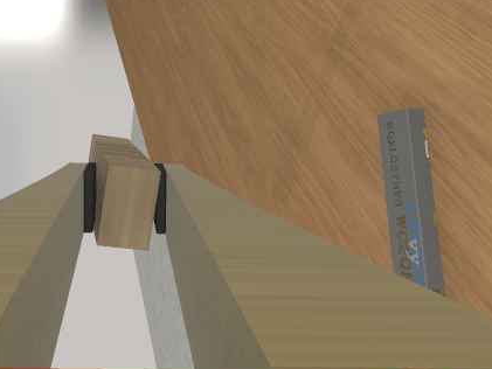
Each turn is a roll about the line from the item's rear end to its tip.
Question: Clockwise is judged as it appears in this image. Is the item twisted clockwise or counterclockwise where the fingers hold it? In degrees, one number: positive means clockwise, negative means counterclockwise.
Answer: 8
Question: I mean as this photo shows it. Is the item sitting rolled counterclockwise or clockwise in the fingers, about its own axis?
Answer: clockwise
